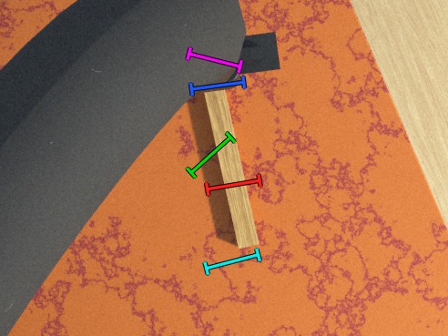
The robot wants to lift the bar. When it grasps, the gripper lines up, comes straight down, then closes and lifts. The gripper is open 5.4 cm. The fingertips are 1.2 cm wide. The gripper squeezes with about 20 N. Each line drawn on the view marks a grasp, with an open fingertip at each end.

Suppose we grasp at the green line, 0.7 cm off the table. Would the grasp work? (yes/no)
no
